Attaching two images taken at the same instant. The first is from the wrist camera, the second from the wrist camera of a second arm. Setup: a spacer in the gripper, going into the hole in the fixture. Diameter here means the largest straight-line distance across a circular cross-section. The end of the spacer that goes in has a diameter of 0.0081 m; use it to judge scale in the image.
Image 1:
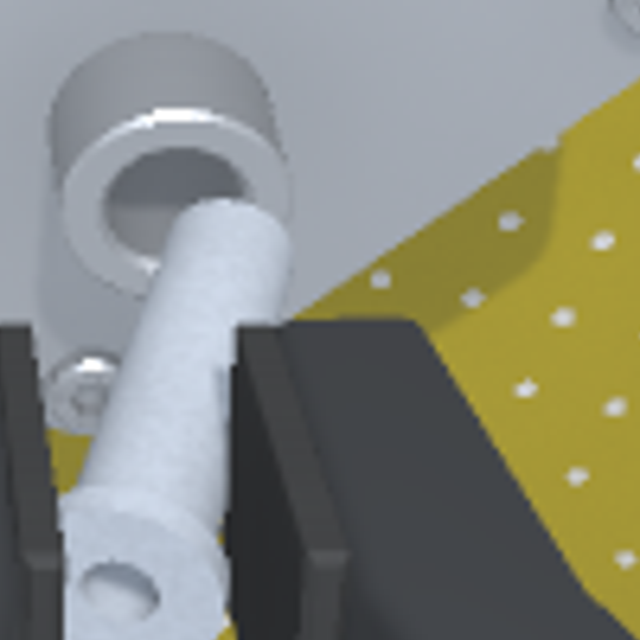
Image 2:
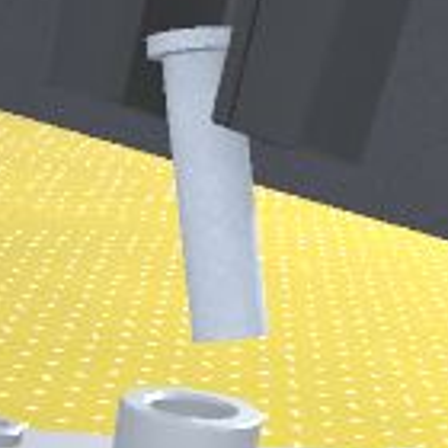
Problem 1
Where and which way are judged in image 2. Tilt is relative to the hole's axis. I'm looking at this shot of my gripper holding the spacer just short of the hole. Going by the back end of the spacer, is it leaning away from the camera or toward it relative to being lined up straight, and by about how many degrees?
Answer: Away from the camera, 11°
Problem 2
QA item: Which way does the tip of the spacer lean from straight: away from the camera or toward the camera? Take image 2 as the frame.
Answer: The tip leans 11° toward the camera.
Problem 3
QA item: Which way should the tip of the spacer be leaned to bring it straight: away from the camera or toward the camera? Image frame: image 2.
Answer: The tip should be leaned 11° away from the camera.
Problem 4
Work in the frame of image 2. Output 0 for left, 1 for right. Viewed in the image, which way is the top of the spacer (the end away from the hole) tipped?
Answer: 0
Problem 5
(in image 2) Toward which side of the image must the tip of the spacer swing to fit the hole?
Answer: Left
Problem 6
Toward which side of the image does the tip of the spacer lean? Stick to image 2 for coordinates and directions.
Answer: Right
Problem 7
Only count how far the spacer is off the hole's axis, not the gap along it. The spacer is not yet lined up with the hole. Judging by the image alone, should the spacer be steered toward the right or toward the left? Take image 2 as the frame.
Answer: Toward the left
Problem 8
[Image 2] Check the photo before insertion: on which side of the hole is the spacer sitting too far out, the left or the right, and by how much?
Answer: The right, 3.2 mm
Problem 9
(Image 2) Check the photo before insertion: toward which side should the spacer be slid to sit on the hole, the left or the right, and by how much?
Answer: The left, 3.2 mm
